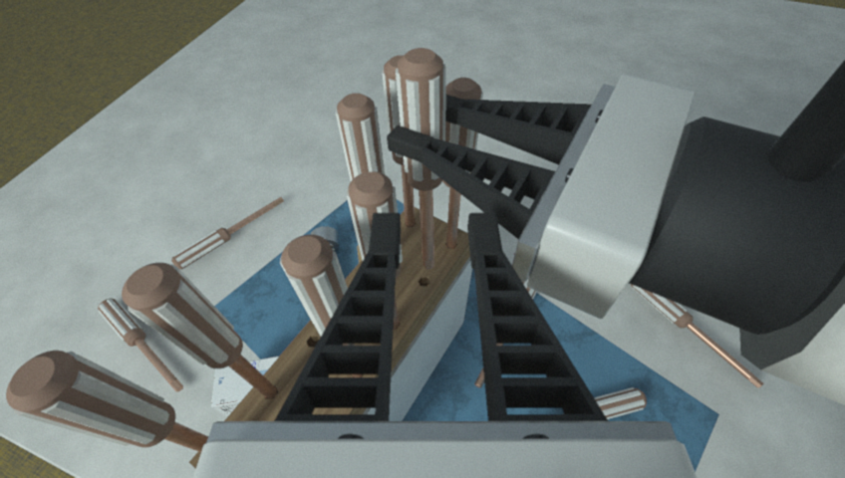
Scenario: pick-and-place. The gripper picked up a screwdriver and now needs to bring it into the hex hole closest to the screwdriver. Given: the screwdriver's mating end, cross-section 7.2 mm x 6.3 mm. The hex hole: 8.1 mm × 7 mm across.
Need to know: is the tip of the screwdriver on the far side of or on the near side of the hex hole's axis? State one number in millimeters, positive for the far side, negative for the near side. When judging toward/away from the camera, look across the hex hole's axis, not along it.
0
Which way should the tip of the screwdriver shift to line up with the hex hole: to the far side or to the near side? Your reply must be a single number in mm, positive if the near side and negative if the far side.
0
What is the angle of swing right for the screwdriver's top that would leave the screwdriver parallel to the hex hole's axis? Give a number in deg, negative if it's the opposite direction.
+1.3
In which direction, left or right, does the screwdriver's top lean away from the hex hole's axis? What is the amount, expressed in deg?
Left, 1.3°
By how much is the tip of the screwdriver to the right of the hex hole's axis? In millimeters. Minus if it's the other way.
+3
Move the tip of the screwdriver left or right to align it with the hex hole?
Left
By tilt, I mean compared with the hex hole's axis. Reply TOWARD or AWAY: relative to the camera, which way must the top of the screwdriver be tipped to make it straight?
TOWARD
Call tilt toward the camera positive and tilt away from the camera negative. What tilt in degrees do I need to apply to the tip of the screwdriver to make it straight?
-1.7°
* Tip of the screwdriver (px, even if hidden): [428, 265]
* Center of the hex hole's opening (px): [424, 281]
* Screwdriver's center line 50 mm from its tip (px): [426, 213]
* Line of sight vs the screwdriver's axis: 33.2°
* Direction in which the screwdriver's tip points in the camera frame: [0.03, 0.61, 0.80]
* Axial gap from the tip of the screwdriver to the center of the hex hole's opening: 21 mm
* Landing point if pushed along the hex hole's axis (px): [428, 282]
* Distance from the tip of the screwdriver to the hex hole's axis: 3 mm
